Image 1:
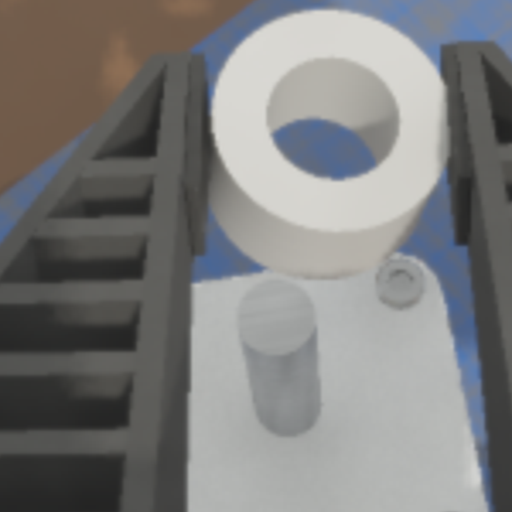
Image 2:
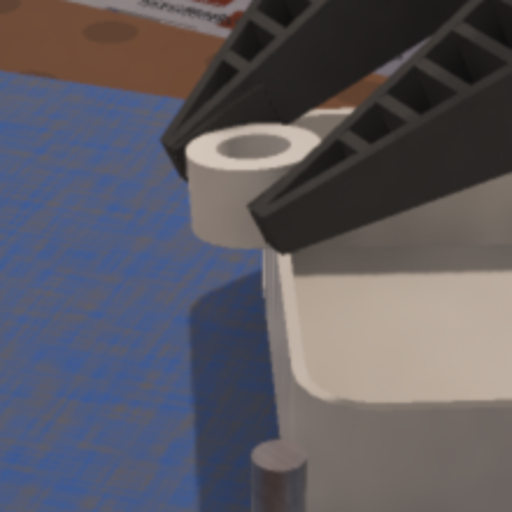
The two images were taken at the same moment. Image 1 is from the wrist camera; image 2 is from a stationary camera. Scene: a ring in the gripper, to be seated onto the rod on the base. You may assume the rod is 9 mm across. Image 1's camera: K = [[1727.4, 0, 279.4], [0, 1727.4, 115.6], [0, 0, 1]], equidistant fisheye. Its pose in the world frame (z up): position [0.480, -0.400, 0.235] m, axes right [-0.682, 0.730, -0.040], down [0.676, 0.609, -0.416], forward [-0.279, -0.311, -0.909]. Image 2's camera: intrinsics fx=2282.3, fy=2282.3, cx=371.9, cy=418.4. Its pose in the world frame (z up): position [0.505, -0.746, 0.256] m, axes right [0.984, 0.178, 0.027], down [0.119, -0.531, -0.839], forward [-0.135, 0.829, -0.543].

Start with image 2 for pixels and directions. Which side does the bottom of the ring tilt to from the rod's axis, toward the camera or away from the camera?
Toward

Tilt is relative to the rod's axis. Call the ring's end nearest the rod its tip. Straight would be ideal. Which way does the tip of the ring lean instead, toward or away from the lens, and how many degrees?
Toward the lens, 7°

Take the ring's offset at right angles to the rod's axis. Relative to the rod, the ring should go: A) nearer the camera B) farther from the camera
A

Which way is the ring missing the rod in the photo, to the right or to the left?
It's missing it to the left.
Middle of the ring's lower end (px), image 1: (316, 175)
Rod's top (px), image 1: (276, 317)
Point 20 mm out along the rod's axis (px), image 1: (267, 256)
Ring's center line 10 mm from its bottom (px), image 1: (329, 130)
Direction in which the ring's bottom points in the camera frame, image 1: [-0.10, 0.41, 0.91]
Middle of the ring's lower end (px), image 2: (259, 225)
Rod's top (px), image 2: (279, 455)
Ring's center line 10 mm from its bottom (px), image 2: (254, 163)
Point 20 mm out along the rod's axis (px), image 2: (279, 349)
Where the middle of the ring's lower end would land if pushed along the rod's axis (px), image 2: (259, 440)
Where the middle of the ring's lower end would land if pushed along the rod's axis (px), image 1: (323, 310)
